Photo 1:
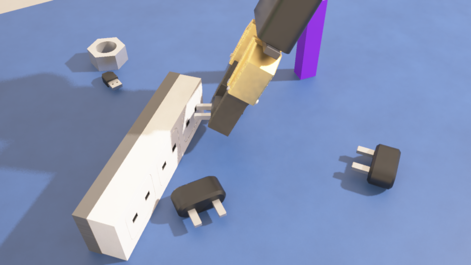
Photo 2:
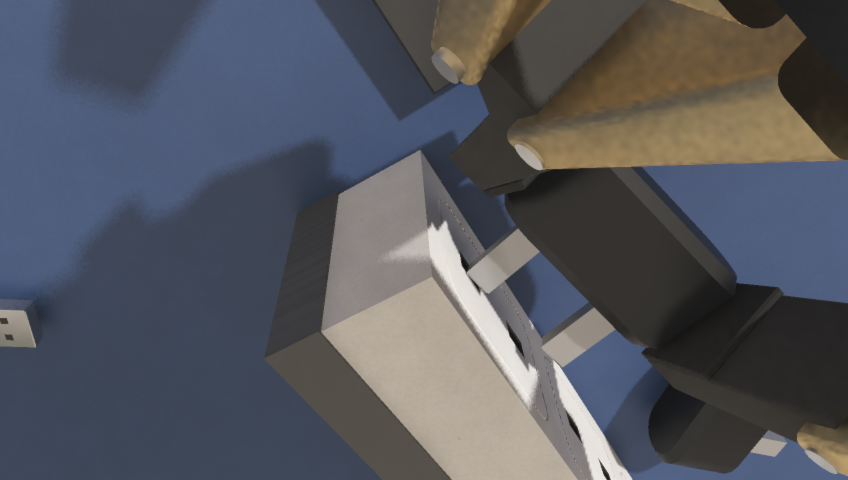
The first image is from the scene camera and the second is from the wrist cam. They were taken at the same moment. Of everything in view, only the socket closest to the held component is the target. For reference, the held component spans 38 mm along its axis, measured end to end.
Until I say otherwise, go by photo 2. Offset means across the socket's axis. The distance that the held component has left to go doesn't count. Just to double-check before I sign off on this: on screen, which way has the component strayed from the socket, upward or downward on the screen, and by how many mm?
Downward, 4 mm

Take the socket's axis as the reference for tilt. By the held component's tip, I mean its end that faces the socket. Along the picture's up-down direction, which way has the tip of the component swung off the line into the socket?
Downward

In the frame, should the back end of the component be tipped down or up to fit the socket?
down

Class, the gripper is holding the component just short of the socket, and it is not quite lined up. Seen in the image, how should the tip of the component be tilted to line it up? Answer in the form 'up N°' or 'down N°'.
up 13°

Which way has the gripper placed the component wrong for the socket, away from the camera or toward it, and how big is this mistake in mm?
Toward the camera, 5 mm.

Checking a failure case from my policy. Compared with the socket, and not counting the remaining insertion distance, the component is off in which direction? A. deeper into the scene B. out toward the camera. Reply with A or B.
B

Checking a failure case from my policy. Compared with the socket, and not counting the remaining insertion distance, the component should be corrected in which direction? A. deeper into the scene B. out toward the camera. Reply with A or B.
A

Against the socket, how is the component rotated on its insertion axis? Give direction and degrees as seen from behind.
Clockwise 18°

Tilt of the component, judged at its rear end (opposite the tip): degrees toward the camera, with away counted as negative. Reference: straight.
11°

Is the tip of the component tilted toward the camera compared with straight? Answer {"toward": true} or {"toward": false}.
{"toward": false}
